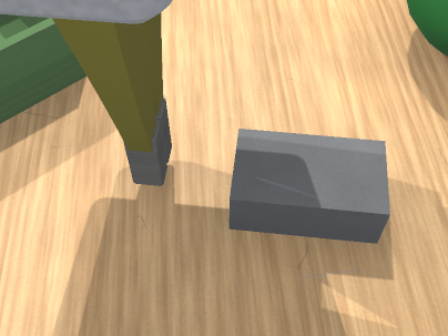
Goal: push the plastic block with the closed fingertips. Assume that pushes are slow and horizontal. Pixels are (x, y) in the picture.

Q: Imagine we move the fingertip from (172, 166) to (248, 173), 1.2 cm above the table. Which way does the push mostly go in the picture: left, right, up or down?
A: right

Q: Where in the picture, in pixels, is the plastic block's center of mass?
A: (306, 185)

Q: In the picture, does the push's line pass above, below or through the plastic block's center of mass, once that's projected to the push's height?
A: Through it

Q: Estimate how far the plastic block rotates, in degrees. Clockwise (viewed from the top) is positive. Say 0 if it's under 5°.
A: 0
